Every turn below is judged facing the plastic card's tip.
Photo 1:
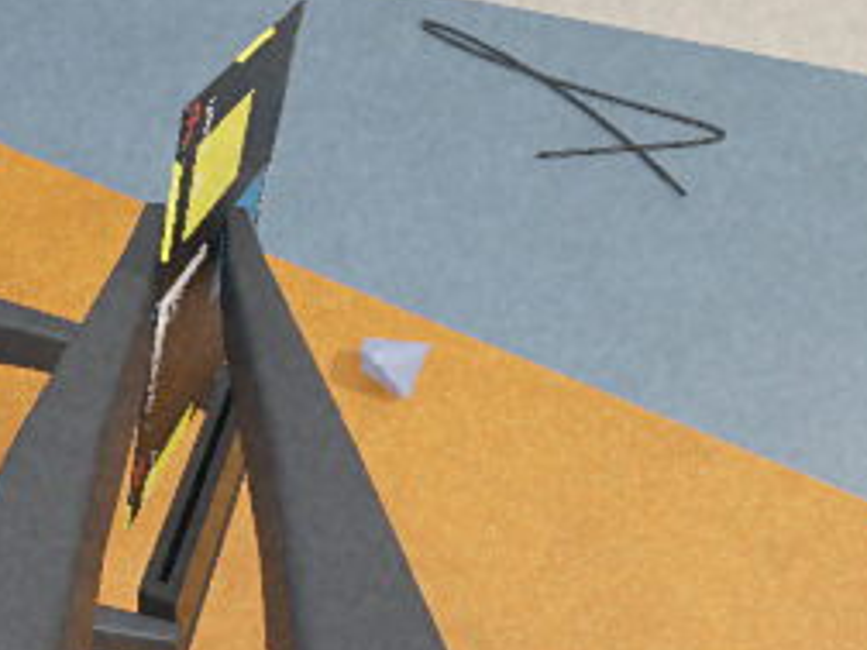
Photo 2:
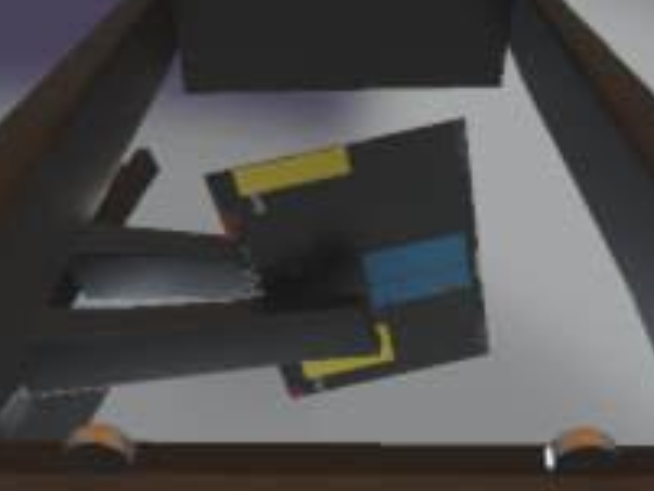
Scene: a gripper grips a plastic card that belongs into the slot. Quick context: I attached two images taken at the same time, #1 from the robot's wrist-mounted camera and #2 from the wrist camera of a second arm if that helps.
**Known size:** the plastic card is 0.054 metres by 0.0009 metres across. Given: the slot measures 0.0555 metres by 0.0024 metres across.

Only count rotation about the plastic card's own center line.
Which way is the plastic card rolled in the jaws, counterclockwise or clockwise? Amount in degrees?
21 degrees counterclockwise
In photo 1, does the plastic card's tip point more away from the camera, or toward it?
Away
